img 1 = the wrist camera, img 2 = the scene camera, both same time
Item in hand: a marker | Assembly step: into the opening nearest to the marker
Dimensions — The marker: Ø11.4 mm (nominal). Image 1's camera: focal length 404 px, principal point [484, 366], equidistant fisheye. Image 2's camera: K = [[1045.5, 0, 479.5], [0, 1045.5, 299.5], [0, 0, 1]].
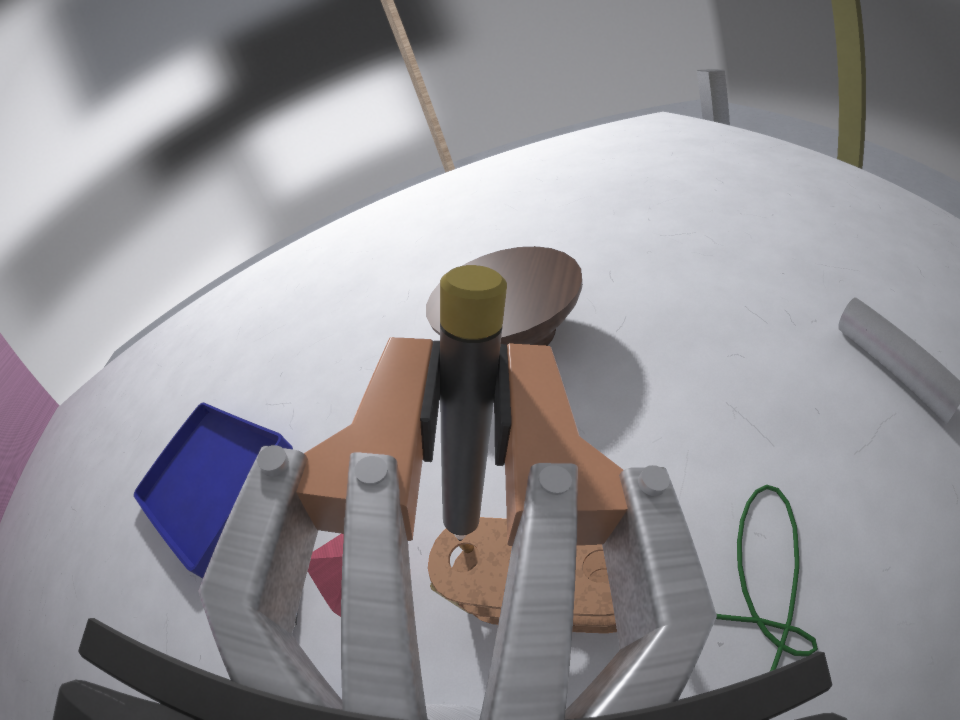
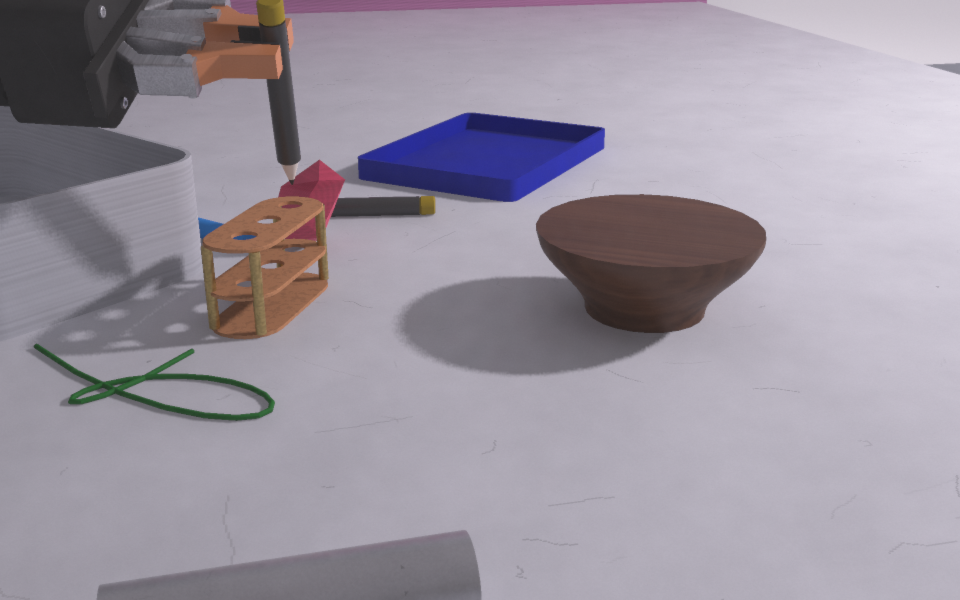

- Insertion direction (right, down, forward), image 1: [0.28, 0.70, 0.65]
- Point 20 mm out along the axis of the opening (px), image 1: [443, 536]
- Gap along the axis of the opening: 11.2 mm
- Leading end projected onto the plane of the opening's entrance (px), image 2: [293, 206]
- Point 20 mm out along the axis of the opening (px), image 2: [287, 165]

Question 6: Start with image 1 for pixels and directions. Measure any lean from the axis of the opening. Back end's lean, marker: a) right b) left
a

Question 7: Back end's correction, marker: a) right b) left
b
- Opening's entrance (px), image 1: [463, 557]

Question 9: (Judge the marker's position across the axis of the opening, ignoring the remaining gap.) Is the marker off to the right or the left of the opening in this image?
The right

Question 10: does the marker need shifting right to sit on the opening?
no
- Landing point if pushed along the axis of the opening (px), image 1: [470, 551]
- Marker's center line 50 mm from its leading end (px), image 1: [464, 451]
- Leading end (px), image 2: [292, 184]
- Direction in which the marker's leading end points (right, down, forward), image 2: [-0.02, 0.73, 0.68]
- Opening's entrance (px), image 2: [290, 204]

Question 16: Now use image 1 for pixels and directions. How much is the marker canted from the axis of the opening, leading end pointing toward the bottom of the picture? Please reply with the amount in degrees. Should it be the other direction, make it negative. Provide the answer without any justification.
+3

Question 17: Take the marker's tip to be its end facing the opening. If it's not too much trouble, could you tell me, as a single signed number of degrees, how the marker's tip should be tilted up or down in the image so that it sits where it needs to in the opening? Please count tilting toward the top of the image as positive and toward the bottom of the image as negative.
+3°
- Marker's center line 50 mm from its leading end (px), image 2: [281, 95]

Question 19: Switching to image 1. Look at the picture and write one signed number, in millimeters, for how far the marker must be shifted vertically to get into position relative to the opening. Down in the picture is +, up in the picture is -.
+2.2 mm

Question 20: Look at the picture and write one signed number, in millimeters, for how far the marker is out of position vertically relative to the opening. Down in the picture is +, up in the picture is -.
-2.2 mm
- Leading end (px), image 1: [460, 539]

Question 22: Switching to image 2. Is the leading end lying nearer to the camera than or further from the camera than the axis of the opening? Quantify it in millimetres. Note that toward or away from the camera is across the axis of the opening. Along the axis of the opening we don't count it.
Nearer, 3.0 mm

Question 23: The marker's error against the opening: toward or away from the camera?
Toward
